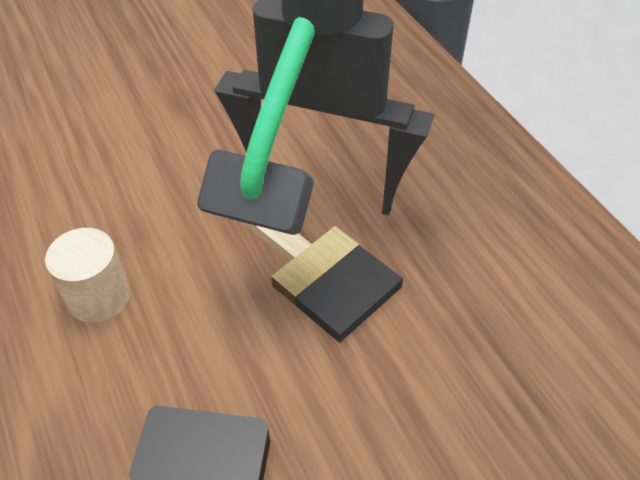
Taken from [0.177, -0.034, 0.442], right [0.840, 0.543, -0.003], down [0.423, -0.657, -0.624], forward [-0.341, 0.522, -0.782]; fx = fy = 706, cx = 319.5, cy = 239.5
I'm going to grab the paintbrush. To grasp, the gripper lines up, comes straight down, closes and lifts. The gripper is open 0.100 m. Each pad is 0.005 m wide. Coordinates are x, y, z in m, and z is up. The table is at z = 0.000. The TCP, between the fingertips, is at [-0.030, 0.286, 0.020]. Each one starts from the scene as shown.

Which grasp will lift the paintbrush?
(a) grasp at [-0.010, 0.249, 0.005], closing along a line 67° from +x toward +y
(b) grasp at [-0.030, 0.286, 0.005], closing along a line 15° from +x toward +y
(a)

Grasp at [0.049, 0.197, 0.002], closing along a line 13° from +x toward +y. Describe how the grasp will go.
It slips out of the fingers as they lift.

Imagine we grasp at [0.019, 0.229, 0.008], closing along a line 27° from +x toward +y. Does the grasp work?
Yes.
